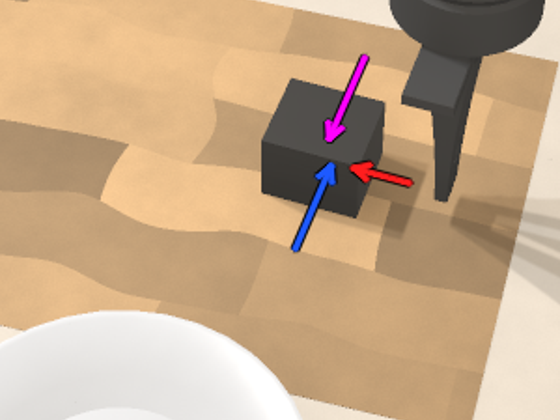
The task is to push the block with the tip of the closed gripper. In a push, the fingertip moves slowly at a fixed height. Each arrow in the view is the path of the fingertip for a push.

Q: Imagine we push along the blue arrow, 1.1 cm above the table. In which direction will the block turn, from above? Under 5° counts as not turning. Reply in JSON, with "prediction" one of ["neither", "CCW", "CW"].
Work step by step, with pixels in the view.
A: The push goes from [295, 248] to [331, 166].
In the view, it goes mostly up.
The center of mass is at [323, 147]. Projected to the push's height, it's at [323, 158].
The push's line passes right of the center of mass.
Pushing up, right of the center of mass, turns it counterclockwise.
Answer: {"prediction": "CCW"}
